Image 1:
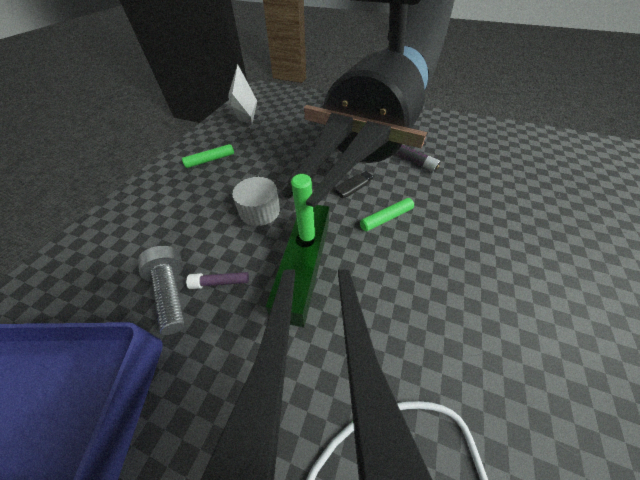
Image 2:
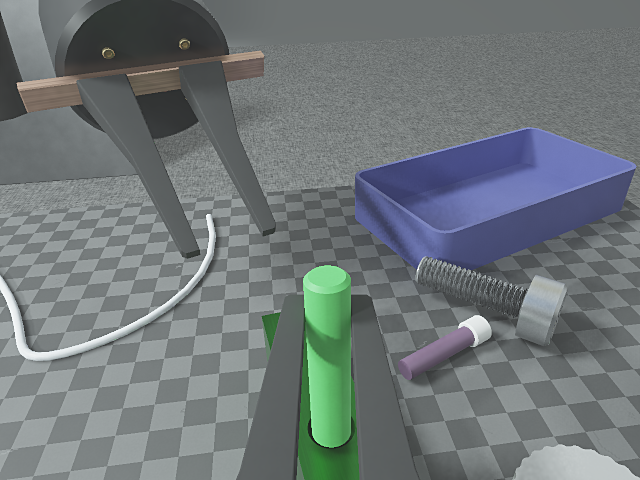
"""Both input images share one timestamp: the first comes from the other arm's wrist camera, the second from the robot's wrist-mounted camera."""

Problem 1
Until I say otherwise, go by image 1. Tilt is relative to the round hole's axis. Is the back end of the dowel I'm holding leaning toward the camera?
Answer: Yes.
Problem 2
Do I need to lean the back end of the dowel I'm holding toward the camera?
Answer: No.
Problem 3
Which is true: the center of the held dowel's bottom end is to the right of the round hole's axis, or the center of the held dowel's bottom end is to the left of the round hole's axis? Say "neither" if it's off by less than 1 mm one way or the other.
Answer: Right
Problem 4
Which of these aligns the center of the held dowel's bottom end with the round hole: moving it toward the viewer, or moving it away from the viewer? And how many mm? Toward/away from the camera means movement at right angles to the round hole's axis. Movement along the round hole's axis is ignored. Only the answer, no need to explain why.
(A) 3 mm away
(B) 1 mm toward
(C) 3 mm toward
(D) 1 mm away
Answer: C
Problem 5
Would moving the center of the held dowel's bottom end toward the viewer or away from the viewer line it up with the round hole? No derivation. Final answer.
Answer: Toward
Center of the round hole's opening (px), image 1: [305, 239]
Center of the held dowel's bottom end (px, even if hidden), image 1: [307, 235]
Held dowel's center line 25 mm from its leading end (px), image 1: [305, 216]
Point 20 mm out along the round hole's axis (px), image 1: [304, 223]
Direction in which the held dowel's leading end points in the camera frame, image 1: [0.03, 0.56, 0.83]
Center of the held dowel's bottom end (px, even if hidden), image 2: [331, 433]
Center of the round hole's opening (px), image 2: [331, 427]
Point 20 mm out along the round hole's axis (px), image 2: [330, 386]
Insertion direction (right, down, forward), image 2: [0.02, 0.84, 0.54]
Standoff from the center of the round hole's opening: 2 mm
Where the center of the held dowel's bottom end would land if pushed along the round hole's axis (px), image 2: [331, 436]
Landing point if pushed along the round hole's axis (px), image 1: [307, 236]
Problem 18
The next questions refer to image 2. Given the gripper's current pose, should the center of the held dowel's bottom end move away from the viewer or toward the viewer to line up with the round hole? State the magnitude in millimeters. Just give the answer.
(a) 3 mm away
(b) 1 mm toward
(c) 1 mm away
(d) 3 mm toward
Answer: a
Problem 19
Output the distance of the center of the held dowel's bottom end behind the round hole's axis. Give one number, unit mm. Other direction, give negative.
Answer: -3
